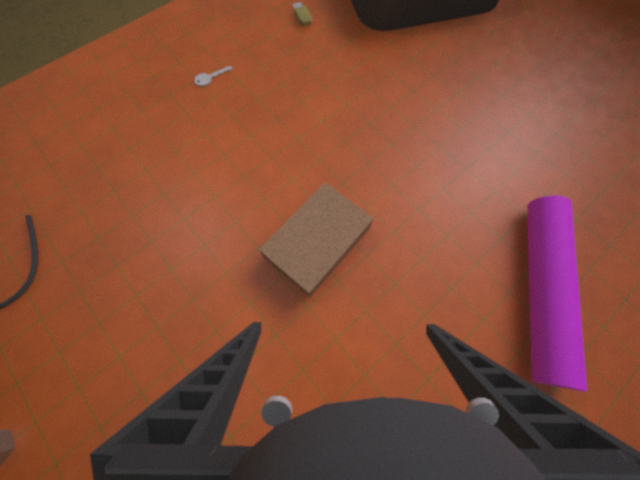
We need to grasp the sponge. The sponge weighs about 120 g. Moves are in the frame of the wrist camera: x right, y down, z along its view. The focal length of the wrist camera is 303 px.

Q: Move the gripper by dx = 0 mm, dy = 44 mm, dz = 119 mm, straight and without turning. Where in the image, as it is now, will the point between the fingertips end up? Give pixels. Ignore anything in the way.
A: (332, 339)

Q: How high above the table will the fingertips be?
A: 31 mm

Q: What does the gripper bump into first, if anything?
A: Nothing

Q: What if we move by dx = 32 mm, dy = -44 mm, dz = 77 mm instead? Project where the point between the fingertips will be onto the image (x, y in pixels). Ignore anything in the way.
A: (382, 229)

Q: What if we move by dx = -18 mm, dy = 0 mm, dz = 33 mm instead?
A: (303, 309)

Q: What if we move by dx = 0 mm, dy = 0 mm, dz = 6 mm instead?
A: (342, 324)

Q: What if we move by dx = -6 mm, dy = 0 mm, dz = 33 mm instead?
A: (327, 309)
